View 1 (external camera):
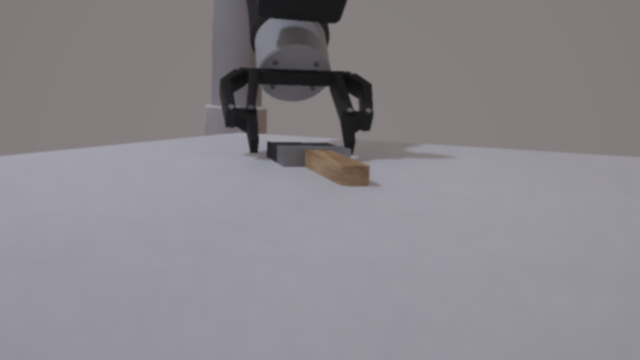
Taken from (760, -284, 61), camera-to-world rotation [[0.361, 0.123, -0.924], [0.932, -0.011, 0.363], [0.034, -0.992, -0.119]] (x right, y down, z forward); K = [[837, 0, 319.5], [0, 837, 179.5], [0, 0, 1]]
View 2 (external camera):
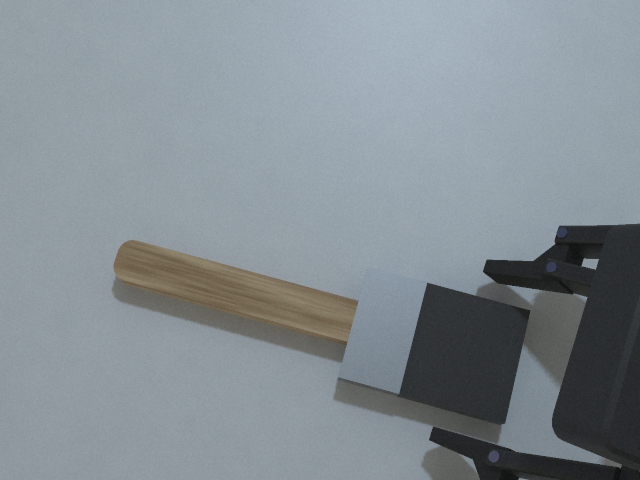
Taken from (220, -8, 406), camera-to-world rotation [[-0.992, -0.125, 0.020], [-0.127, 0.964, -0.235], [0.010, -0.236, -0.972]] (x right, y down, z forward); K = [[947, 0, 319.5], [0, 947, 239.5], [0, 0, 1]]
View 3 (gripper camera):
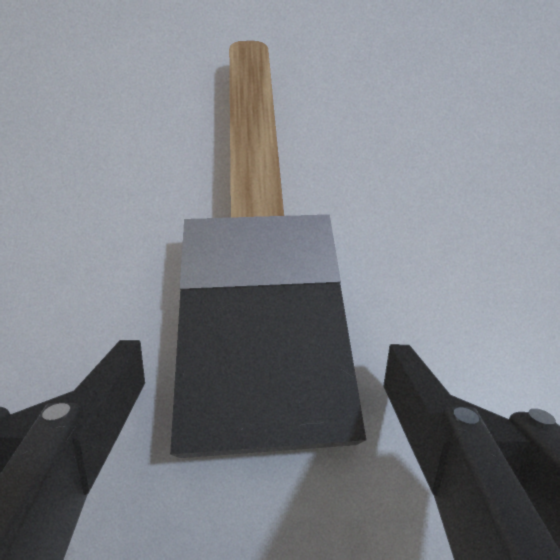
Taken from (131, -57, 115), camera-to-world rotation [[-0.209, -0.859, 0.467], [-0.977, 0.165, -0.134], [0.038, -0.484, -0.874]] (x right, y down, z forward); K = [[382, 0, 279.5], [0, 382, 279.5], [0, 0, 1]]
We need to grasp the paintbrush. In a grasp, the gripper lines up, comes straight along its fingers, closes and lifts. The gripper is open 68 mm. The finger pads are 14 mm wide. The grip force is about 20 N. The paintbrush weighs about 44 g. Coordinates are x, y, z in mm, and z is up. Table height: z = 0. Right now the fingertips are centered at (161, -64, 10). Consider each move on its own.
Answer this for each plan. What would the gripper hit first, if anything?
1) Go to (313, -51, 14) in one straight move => The paintbrush
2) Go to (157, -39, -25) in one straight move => The table
